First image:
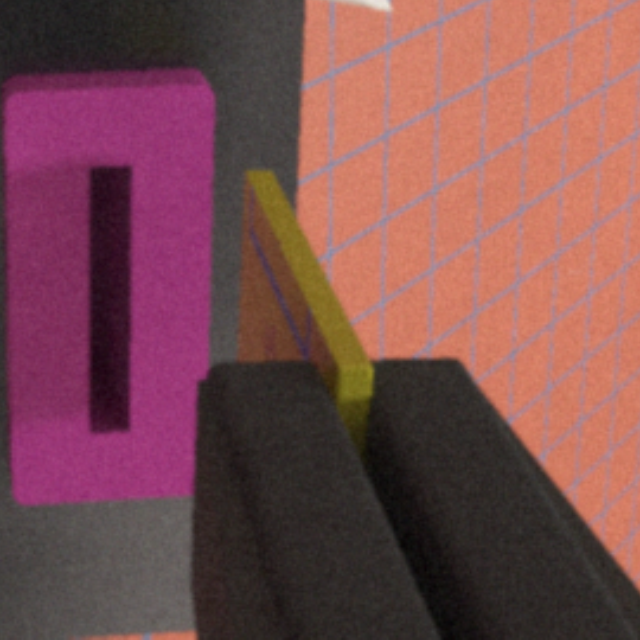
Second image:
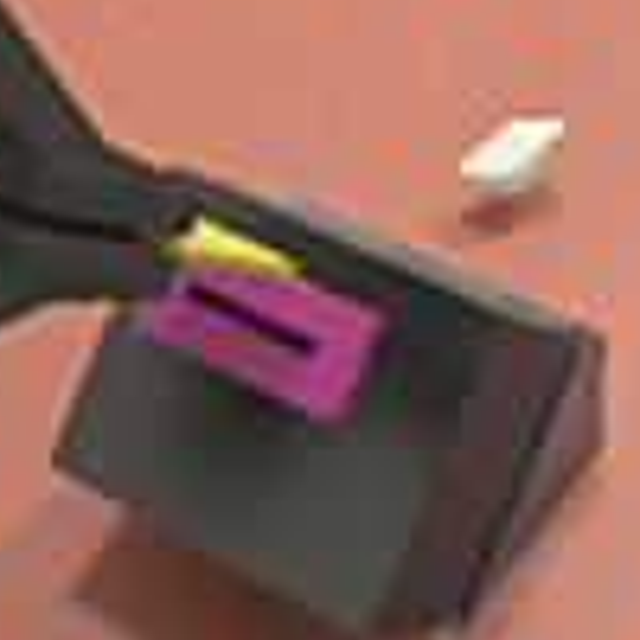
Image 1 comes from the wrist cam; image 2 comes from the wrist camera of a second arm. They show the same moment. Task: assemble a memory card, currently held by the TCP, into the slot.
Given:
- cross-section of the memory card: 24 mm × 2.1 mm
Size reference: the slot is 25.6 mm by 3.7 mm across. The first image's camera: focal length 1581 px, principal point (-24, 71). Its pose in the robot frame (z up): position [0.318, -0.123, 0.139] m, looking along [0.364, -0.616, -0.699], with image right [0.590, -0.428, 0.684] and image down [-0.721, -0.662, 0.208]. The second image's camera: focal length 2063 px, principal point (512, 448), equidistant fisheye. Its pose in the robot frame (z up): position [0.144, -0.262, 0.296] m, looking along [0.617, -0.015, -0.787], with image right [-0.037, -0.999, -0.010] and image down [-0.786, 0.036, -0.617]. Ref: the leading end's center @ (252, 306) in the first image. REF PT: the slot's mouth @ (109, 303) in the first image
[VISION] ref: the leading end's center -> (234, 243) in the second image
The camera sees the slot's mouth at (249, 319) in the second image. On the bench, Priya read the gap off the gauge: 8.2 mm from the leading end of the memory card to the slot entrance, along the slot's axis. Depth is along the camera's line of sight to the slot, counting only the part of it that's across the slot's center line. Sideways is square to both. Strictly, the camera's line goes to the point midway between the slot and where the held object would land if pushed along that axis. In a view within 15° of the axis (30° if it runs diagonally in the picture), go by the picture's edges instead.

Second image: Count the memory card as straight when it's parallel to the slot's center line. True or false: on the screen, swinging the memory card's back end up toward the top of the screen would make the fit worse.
False
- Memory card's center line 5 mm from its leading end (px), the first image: (263, 334)
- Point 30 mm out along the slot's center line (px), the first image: (172, 496)
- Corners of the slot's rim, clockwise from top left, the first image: (88, 166), (132, 164), (130, 432), (88, 434)
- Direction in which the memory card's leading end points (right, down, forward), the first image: [-0.02, -0.31, 0.95]
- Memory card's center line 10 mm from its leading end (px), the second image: (203, 238)
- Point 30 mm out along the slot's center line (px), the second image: (154, 298)
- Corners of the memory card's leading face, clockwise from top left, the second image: (176, 208), (299, 267), (294, 280), (171, 221)
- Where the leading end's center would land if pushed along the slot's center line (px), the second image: (259, 251)
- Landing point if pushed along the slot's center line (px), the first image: (230, 263)
